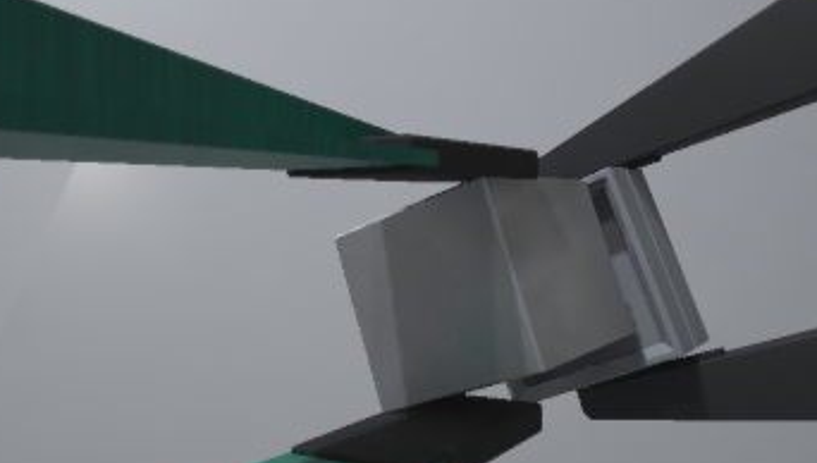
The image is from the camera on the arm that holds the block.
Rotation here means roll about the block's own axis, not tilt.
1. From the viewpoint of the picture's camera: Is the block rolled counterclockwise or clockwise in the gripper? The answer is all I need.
counterclockwise
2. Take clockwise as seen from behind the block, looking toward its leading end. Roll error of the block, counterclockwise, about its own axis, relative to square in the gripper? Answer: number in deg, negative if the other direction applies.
+18
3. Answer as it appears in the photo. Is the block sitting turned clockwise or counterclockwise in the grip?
counterclockwise
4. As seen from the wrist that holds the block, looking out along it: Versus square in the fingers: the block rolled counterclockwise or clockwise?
counterclockwise
